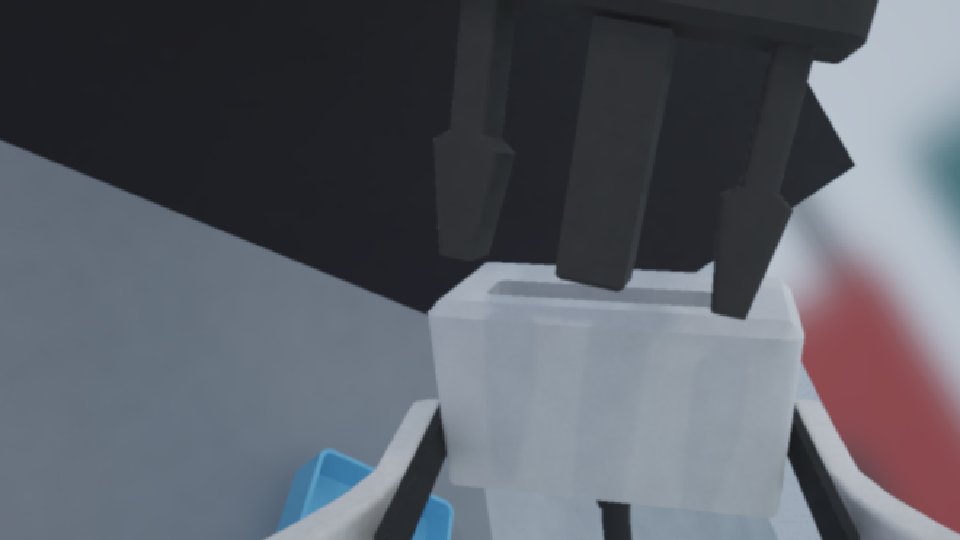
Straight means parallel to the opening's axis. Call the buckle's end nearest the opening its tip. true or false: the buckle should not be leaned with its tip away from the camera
false
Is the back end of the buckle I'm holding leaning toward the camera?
No.
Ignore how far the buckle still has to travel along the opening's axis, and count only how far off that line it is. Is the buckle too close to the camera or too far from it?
Too close
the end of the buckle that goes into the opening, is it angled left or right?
left
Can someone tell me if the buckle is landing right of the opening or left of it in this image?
It's landing left of it.
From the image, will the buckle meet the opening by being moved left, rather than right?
No
